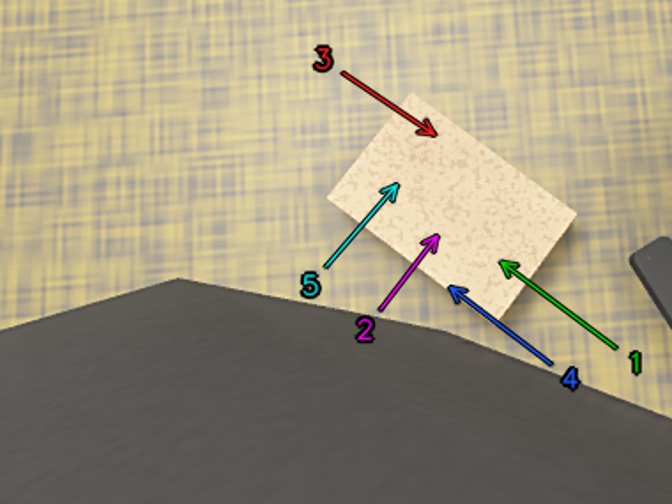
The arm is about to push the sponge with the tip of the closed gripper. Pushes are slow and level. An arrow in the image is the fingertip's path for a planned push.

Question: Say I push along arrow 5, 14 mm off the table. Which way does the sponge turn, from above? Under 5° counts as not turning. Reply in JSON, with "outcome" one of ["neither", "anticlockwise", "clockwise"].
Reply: {"outcome": "clockwise"}
